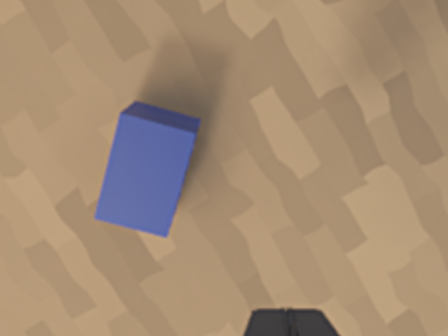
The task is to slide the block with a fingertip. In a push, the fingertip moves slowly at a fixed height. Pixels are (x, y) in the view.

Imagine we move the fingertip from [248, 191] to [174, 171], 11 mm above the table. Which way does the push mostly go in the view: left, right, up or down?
left

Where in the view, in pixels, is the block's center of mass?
[150, 166]

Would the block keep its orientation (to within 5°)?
Yes
